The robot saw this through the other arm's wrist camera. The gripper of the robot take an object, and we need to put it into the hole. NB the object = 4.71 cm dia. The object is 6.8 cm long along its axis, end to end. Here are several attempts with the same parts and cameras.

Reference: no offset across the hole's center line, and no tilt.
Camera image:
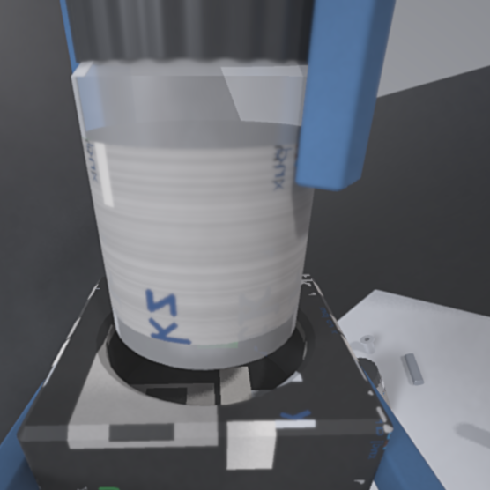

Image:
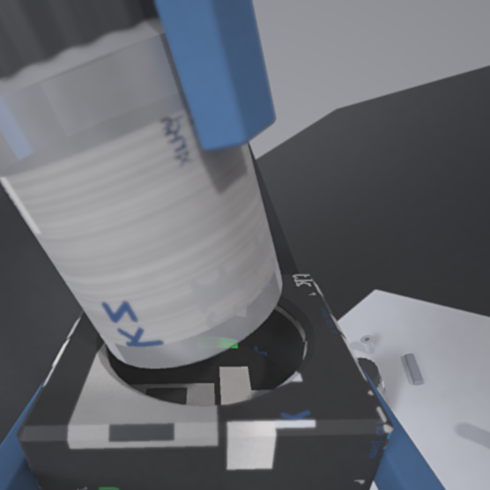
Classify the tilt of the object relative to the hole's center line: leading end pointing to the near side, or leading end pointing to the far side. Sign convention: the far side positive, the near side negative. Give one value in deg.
2.6

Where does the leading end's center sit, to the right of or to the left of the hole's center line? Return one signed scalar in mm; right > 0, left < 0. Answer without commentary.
-3.0

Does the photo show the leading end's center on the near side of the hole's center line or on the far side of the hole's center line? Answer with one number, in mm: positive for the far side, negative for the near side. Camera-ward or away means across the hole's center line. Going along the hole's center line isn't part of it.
-0.8

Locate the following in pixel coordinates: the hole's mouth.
[206, 327]

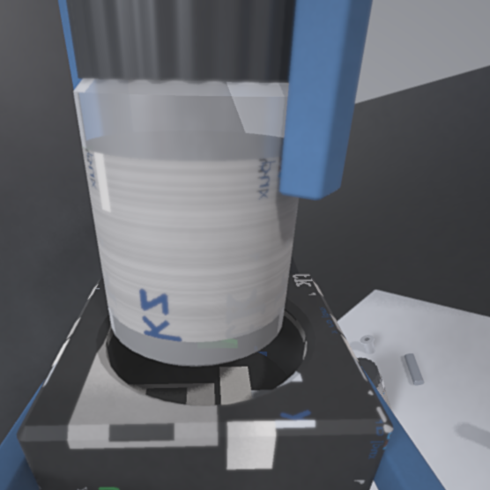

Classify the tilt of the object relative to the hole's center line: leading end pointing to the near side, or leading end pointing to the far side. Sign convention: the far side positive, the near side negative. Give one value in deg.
-0.5

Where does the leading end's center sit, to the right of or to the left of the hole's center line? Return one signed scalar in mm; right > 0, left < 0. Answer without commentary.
-2.3

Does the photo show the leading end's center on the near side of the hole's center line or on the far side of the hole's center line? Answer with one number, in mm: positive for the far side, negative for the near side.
4.3

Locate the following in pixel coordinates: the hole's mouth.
[206, 327]

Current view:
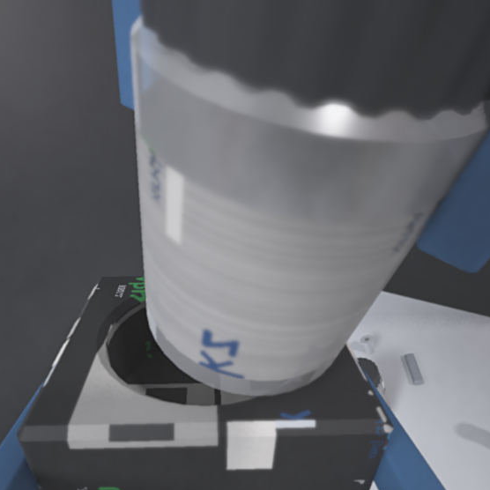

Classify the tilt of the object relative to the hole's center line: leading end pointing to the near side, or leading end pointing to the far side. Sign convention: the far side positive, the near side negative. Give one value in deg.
19.0

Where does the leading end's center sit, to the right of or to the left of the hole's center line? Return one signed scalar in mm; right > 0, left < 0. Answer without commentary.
9.9

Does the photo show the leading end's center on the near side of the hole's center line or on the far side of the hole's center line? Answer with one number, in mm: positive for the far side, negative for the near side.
-6.5

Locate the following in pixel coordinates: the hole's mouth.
[206, 327]

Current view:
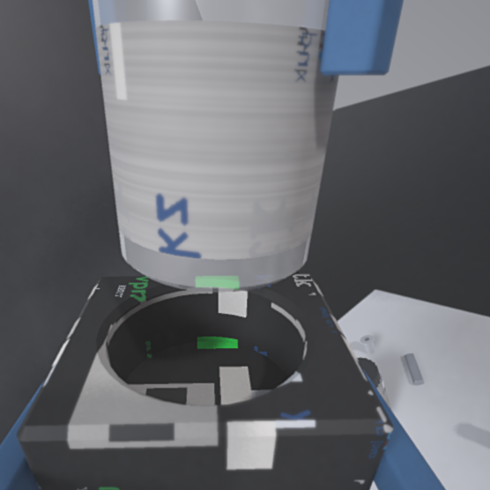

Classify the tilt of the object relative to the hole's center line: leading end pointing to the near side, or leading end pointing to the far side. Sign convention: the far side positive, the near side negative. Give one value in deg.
0.2

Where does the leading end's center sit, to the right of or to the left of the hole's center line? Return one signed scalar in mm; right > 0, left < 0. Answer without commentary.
2.4

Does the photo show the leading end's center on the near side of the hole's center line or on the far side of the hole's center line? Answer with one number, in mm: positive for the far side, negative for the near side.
6.8

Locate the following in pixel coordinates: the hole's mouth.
[206, 327]

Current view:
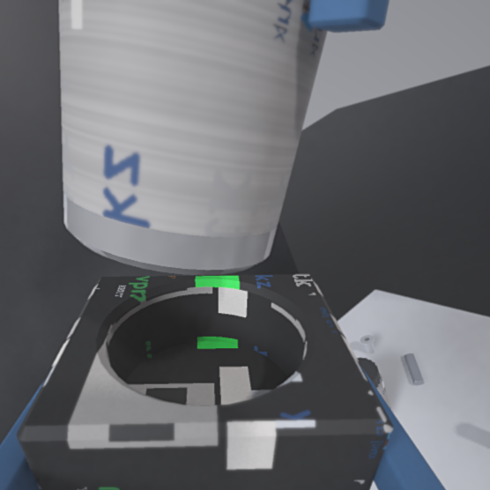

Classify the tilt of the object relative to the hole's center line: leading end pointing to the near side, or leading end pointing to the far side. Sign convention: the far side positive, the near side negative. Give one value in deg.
-2.7

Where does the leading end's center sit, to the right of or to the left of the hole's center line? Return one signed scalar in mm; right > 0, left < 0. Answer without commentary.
-7.8

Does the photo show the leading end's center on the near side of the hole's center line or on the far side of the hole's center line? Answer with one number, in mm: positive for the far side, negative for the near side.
1.2

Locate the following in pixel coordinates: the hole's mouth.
[206, 327]

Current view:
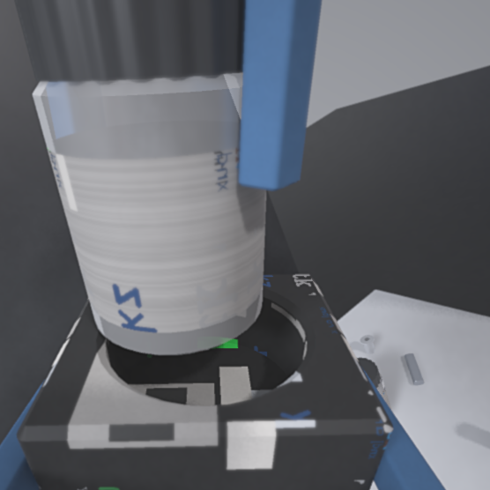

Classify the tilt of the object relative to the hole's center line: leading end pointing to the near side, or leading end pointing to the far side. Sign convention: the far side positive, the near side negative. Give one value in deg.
1.9

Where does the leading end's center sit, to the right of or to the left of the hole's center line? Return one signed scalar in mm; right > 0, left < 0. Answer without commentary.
-7.2

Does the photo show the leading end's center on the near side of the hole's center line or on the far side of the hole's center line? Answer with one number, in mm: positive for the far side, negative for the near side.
8.6

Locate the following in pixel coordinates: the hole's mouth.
[206, 327]

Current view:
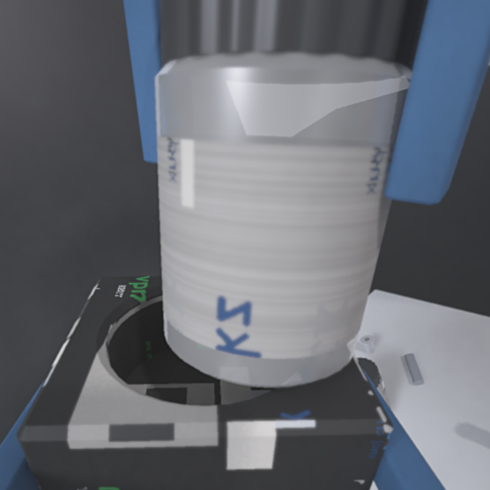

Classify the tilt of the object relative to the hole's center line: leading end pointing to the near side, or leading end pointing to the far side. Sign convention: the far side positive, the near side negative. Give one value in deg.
-5.2

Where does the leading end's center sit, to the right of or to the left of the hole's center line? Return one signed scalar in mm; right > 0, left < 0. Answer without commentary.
13.5

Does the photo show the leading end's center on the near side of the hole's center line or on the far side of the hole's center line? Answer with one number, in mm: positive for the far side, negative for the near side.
-5.8

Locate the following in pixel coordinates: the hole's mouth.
[206, 327]
